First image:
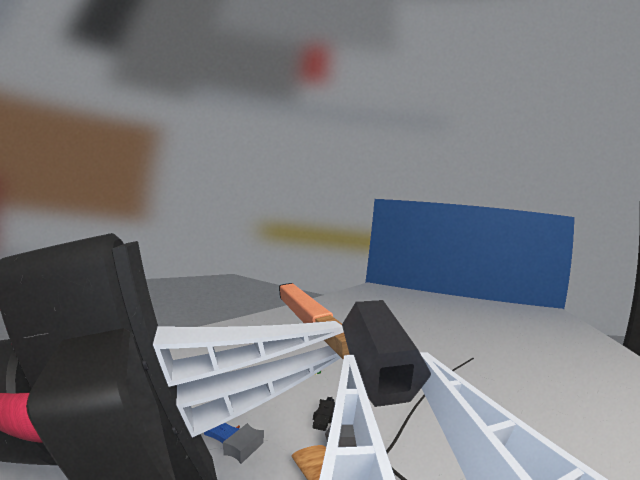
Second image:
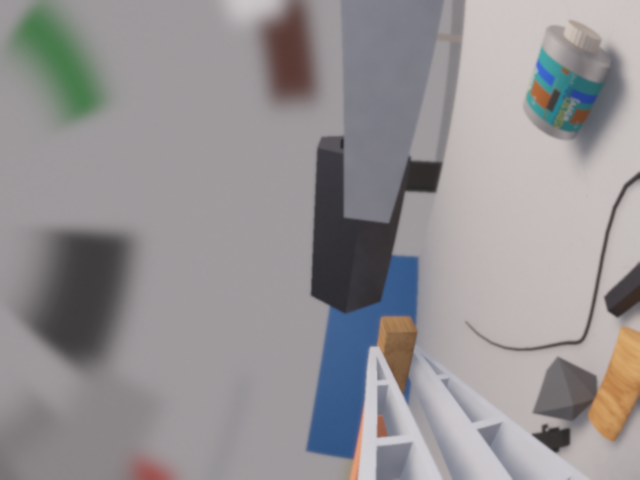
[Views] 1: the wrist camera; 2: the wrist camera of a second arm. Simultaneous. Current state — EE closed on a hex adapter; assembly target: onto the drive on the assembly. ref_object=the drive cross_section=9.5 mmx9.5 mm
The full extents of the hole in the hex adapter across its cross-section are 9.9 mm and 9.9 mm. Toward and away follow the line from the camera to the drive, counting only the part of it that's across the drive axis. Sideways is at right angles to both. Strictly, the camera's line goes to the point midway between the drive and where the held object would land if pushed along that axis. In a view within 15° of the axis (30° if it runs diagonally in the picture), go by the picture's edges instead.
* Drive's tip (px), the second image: (398, 324)
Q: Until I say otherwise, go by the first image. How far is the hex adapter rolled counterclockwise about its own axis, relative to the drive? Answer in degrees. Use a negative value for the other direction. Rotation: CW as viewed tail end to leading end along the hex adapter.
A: -3
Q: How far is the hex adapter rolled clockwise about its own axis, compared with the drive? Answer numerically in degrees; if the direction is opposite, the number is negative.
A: 3
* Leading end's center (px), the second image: (346, 286)
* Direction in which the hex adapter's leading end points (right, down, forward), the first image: [-0.04, -0.15, 0.99]
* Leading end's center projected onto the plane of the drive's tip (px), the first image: (356, 314)
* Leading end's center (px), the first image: (368, 322)
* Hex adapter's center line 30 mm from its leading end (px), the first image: (387, 361)
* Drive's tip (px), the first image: (351, 348)
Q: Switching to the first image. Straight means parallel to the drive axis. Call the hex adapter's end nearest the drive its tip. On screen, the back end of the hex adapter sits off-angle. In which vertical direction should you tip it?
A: Up
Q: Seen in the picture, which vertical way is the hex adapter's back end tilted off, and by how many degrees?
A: Down, 16°
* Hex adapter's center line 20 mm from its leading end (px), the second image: (354, 225)
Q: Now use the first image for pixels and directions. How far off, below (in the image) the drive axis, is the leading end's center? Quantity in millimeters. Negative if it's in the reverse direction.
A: -13
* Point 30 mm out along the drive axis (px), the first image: (389, 380)
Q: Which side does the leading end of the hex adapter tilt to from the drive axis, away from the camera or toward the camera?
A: Away
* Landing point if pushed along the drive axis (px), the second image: (343, 319)
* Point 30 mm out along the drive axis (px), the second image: (411, 223)
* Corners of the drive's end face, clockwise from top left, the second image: (380, 316), (410, 316), (418, 331), (386, 332)
